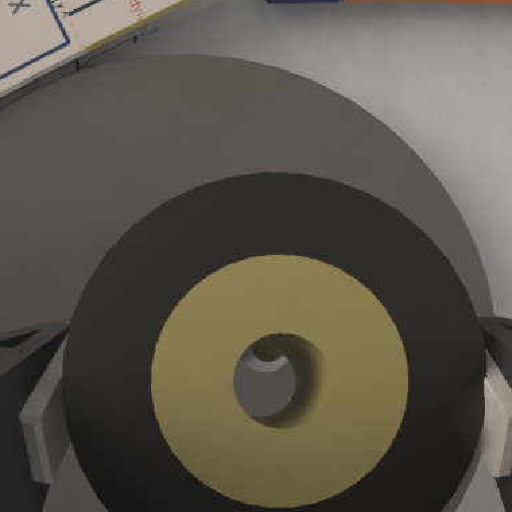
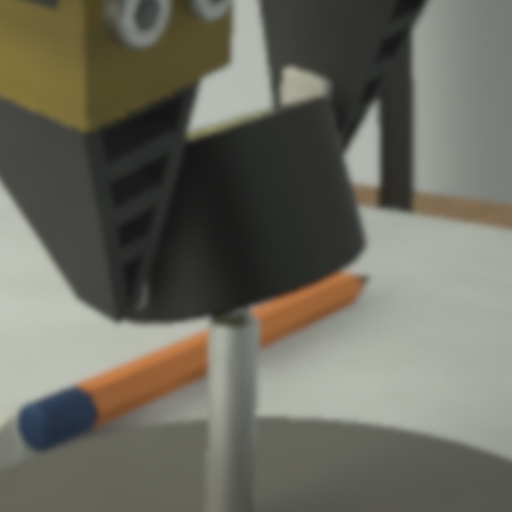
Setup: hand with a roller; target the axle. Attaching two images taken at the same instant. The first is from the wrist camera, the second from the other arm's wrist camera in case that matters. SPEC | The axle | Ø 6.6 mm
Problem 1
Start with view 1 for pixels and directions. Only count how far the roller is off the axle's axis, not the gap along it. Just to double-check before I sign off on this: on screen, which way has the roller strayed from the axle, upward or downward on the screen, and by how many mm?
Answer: Downward, 2.9 mm

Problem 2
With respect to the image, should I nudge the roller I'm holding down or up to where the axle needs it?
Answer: up

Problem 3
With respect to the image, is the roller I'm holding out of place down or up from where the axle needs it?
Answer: down

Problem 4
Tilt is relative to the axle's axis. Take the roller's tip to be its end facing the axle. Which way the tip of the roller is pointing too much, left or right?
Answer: It points too much to the right.

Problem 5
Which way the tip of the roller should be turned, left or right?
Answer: It should be turned to the left.

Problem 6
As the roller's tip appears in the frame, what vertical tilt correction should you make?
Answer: Tip tilted up

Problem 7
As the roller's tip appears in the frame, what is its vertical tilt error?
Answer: Tip tilted down

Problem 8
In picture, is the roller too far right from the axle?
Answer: No
